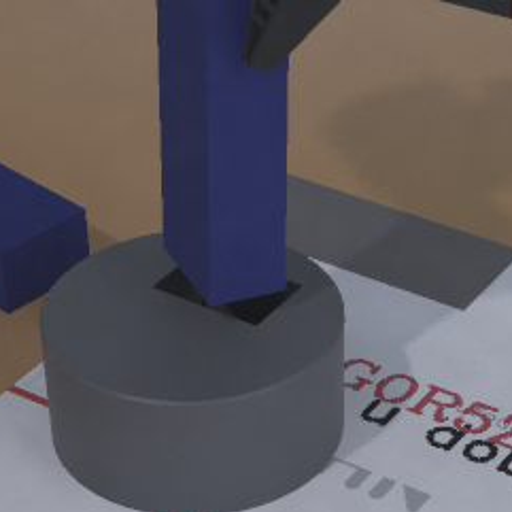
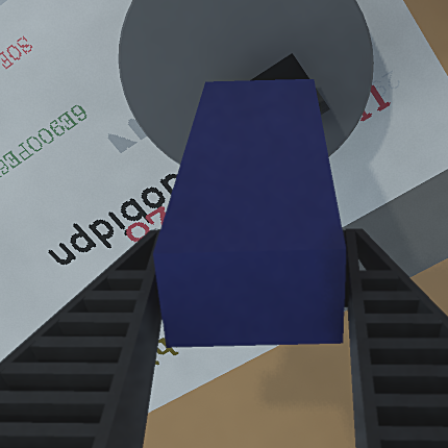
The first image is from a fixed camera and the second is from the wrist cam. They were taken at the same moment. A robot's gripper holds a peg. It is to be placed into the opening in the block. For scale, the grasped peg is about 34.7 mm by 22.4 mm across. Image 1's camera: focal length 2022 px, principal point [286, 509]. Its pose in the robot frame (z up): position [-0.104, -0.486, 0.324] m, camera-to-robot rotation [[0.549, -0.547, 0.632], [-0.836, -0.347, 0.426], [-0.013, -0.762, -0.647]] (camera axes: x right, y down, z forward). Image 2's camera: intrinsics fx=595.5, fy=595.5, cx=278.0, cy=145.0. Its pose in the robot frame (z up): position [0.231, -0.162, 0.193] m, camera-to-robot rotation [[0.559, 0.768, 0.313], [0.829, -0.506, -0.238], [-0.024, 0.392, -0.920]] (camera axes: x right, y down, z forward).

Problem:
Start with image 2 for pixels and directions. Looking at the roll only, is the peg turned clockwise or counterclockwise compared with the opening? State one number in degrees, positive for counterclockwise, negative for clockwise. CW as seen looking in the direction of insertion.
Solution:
-32.6
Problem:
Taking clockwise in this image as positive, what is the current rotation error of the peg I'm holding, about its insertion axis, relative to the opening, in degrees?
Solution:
+32.6°
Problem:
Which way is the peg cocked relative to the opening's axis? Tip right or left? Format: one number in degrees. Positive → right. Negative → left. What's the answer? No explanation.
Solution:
-2.2
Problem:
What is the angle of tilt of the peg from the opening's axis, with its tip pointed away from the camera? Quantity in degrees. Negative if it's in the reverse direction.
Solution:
-2.1
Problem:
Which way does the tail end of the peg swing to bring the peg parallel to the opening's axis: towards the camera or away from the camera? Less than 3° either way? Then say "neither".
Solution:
neither
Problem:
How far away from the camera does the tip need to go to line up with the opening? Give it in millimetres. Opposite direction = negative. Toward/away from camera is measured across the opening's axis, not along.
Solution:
1
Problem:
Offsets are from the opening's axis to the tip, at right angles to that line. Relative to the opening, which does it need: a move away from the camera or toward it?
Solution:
away
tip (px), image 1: [223, 268]
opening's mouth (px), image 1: [227, 286]
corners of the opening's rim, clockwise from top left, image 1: [151, 287], [199, 248], [302, 285], [256, 326]
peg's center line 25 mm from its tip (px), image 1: [222, 188]
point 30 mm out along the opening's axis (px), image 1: [223, 194]
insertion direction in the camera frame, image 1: [0.01, 0.76, 0.65]
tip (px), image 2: [260, 112]
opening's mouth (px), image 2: [267, 109]
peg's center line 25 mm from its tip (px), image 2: [259, 145]
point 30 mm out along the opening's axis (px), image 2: [263, 143]
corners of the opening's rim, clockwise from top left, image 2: [204, 109], [292, 52], [330, 109], [244, 161]
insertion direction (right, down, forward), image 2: [0.02, -0.39, 0.92]
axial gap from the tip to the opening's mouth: 8 mm
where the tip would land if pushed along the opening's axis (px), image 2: [262, 105]
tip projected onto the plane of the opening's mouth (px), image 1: [224, 291]
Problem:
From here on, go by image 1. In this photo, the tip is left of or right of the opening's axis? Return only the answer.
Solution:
left
